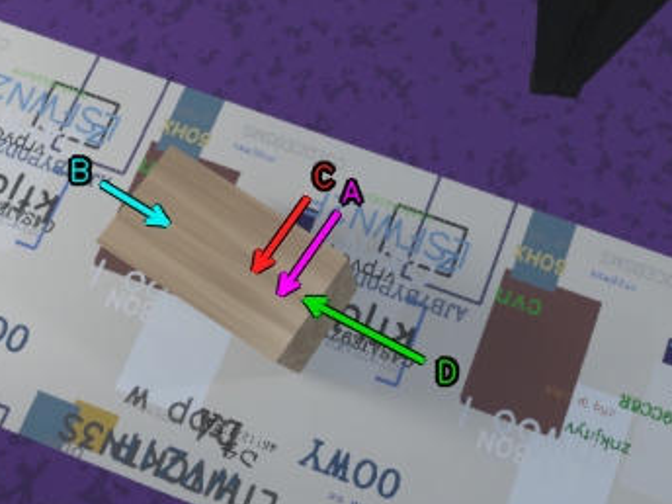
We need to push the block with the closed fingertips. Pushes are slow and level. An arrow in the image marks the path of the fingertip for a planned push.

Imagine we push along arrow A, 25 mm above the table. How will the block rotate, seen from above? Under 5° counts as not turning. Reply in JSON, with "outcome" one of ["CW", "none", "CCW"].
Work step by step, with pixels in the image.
The push goes from (337, 213) to (281, 292).
In the image, it goes mostly down.
The center of mass is at (240, 268).
The push's line passes right of the center of mass.
Pushing down, right of the center of mass, turns it clockwise.
Answer: {"outcome": "CW"}
